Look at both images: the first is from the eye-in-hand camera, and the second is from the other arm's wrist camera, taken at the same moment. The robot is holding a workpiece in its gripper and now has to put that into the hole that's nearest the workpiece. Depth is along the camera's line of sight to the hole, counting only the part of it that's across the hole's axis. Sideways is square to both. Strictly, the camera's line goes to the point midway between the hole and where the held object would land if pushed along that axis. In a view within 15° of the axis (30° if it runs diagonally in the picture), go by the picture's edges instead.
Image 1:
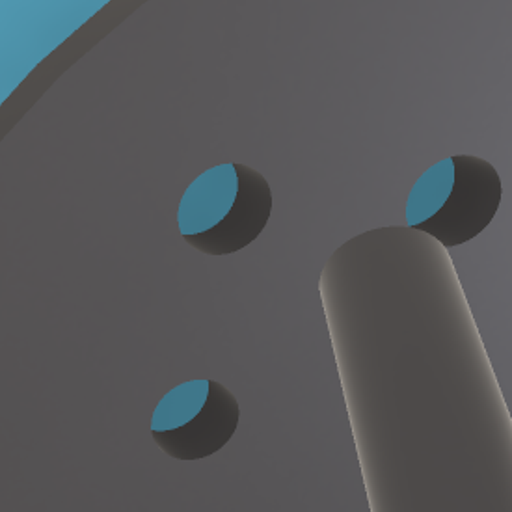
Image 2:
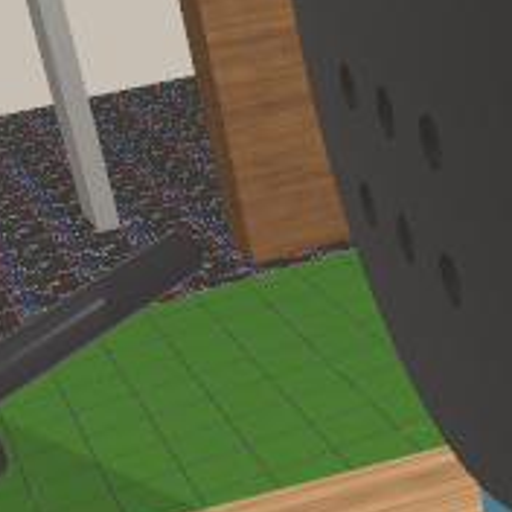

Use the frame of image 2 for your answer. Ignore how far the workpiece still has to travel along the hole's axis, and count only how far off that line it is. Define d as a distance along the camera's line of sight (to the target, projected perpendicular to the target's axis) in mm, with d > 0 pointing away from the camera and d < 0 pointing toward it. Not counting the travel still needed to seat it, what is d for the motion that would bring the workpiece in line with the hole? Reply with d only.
-2.7
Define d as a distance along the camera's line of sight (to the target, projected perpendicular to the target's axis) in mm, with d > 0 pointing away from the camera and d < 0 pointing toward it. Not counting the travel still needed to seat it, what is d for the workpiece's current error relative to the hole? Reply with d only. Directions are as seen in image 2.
2.7
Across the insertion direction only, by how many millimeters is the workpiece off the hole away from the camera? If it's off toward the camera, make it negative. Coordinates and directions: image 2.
+2.7 mm
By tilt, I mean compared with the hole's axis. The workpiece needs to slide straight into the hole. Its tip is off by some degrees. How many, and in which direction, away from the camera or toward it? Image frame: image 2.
10 degrees, away from the camera.
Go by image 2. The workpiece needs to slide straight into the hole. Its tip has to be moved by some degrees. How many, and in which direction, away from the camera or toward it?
10 degrees, toward the camera.
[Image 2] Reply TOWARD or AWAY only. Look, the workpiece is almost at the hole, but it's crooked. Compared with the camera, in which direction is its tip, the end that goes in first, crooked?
AWAY
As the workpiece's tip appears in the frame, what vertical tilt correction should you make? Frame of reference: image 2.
Tip tilted down
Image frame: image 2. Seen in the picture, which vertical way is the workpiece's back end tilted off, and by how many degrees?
Down, 19°
